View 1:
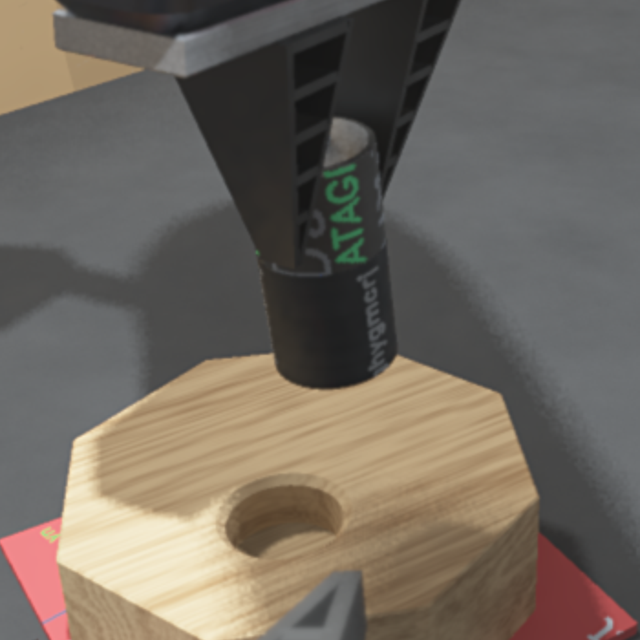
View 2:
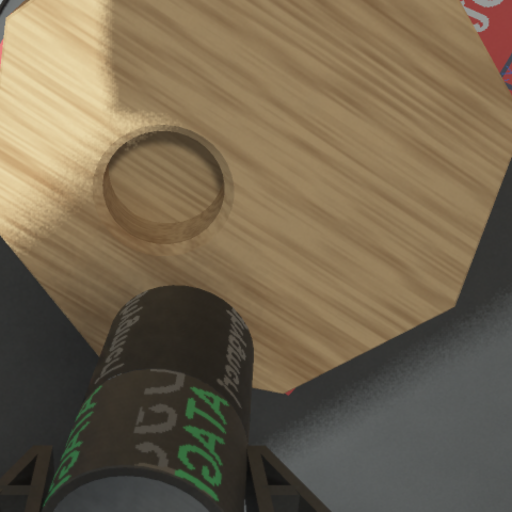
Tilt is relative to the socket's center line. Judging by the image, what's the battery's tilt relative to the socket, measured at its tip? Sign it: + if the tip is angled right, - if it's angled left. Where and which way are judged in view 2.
4.2°
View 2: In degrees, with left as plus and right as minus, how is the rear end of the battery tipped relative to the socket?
+4.2°
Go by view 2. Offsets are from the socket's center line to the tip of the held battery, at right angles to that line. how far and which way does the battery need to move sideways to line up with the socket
6.6 mm left
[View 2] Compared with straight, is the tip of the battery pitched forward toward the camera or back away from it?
The tip is pitched back away from the camera.
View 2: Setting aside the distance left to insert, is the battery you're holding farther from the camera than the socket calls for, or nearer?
Farther
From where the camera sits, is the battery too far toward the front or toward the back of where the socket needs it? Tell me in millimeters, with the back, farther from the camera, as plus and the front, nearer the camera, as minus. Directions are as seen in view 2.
+11.9 mm
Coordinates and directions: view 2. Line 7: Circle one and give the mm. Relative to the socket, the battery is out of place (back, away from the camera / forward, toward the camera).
Back, away from the camera, 11.9 mm
